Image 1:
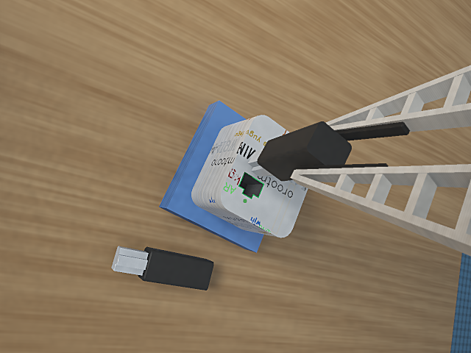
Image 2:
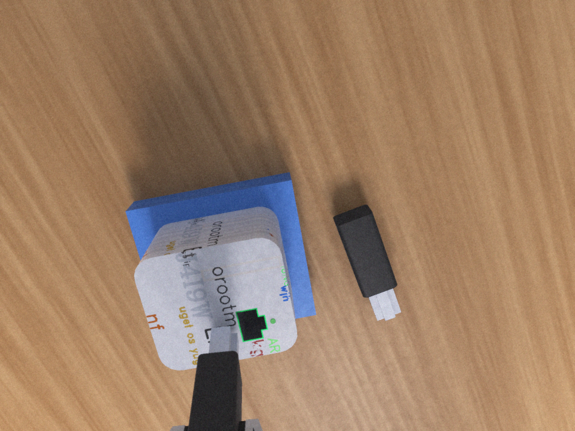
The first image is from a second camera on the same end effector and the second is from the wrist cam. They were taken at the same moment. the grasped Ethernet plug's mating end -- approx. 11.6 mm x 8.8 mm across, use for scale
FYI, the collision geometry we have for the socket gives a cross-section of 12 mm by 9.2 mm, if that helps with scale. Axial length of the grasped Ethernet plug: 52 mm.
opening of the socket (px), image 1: [251, 185]
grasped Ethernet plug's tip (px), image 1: [260, 164]
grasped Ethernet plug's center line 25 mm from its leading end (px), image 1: [287, 157]
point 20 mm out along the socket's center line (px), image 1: [276, 184]
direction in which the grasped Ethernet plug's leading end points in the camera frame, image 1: [-0.40, 0.08, 0.91]
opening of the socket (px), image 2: [249, 325]
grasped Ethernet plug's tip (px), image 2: [222, 339]
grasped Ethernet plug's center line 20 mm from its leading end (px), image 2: [219, 381]
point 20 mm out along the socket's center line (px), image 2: [248, 359]
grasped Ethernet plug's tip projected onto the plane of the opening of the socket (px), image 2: [223, 334]
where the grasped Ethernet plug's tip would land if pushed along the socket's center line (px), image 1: [256, 164]
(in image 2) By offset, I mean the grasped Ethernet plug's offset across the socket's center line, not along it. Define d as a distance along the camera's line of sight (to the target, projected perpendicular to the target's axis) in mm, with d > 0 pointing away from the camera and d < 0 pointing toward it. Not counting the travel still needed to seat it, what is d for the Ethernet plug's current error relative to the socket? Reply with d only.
4.7
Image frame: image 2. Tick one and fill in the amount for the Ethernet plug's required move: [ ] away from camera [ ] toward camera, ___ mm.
Toward camera, 4.7 mm
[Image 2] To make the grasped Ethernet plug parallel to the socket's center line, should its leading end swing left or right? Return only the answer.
right
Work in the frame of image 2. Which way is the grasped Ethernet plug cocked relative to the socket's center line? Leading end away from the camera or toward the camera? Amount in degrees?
toward, 7°
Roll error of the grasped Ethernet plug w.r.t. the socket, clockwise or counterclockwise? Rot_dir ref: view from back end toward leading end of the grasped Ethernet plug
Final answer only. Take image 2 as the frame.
clockwise
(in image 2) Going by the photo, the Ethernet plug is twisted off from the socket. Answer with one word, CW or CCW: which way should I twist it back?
CCW
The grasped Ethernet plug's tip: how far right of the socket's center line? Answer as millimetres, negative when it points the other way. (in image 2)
-9.2
